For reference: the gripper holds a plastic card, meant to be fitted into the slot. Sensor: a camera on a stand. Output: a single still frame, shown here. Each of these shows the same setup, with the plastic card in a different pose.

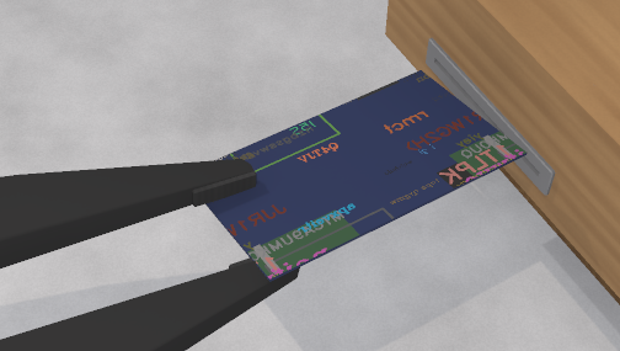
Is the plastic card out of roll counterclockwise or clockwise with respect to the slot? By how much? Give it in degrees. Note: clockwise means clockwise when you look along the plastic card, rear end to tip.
counterclockwise, 15 degrees
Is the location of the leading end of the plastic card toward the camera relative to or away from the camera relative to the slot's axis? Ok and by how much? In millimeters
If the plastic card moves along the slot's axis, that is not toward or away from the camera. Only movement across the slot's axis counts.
toward, 8 mm

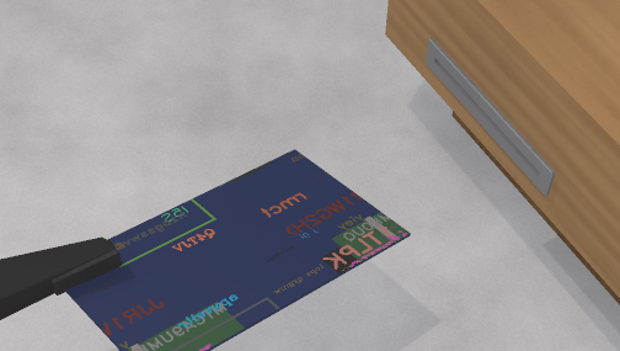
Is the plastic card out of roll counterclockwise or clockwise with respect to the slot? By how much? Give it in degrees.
counterclockwise, 14 degrees

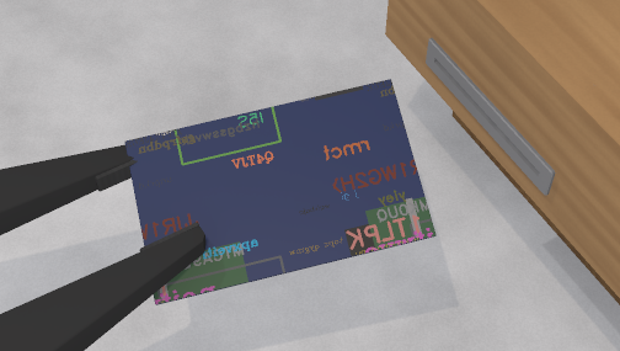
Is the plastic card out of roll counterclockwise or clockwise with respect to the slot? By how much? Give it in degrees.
clockwise, 14 degrees
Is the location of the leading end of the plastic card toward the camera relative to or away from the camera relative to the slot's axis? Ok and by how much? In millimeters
away, 3 mm

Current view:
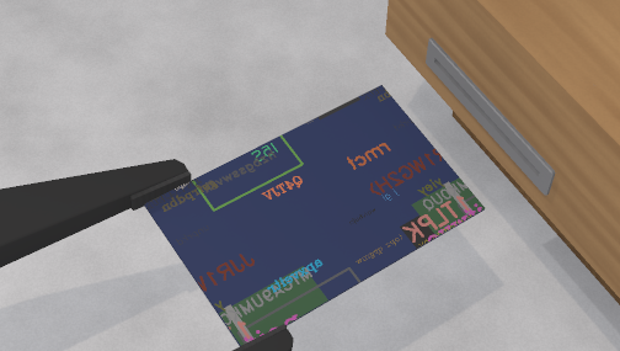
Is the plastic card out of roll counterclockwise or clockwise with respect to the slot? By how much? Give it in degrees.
clockwise, 6 degrees
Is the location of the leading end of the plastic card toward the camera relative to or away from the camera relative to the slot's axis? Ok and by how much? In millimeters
away, 2 mm

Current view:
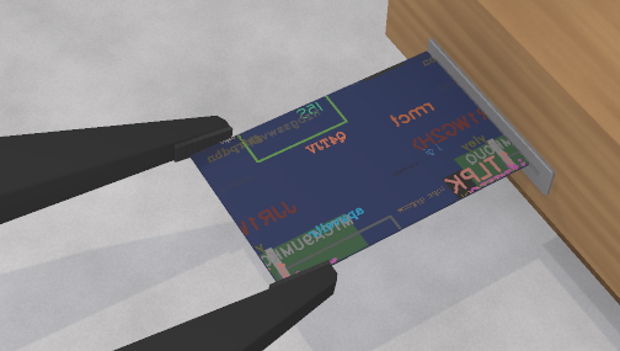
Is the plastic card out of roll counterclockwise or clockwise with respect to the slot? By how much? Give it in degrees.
0 degrees
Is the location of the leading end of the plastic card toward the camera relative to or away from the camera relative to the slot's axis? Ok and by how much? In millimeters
toward, 3 mm

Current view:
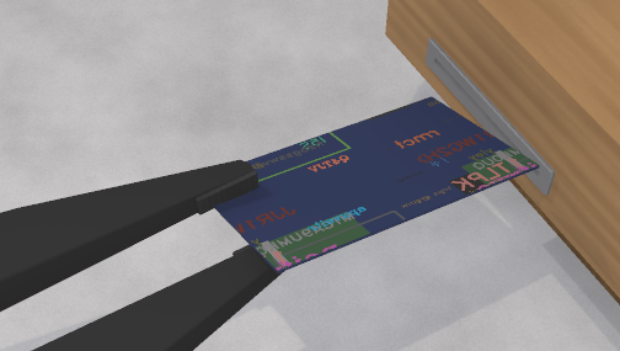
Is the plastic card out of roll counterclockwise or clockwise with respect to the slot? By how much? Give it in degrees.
counterclockwise, 21 degrees
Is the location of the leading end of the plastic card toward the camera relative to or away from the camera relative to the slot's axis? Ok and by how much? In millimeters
toward, 9 mm

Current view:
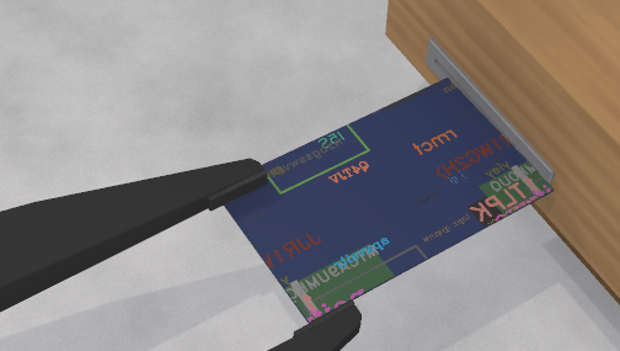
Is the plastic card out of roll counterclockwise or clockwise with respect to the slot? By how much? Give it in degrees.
counterclockwise, 1 degree
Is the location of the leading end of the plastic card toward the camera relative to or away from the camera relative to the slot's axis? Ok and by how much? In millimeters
toward, 7 mm

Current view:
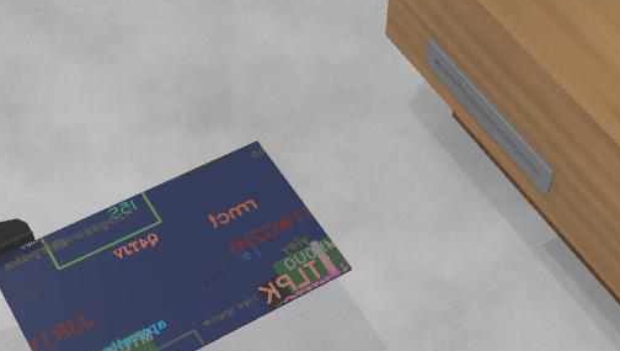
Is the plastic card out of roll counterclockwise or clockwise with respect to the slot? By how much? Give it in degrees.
0 degrees
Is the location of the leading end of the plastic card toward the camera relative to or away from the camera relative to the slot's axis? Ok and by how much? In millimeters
0 mm
